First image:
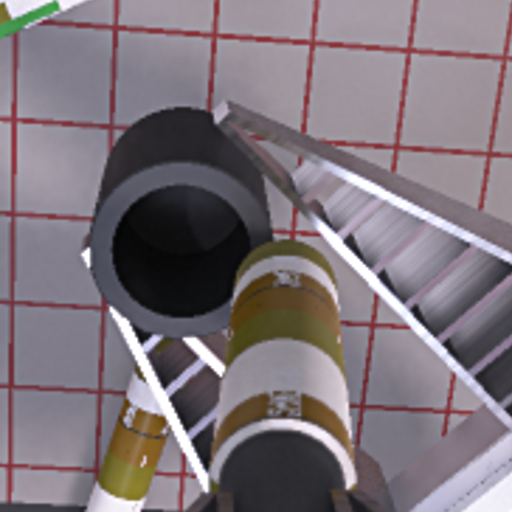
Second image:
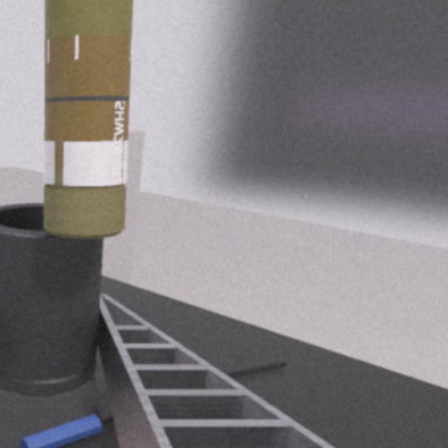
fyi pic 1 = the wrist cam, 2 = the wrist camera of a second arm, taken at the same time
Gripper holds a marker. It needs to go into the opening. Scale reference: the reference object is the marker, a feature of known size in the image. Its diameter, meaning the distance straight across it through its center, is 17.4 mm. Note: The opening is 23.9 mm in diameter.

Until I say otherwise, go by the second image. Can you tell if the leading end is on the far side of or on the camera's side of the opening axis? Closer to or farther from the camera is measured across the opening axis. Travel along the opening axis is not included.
Camera's side
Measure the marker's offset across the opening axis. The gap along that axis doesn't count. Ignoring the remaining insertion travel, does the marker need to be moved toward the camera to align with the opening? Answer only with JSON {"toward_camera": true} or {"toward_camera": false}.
{"toward_camera": false}
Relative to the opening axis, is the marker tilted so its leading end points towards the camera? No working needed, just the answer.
Yes
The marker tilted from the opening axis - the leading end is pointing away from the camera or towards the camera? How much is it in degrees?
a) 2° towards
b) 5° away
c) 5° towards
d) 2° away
c
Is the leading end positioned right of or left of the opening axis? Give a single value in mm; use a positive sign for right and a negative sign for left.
10.4
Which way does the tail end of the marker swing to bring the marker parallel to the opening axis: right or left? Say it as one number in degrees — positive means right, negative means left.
1
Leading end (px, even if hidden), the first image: (285, 287)
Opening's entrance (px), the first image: (181, 253)
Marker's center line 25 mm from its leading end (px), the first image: (284, 334)
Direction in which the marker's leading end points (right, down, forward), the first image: [0.04, -0.39, 0.92]
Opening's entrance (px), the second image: (39, 217)
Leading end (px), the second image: (83, 231)
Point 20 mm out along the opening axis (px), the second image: (40, 135)
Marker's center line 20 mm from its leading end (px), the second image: (85, 138)
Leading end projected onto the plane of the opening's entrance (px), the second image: (83, 236)
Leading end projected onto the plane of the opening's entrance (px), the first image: (285, 284)
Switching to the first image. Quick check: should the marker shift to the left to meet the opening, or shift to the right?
It should shift to the left.
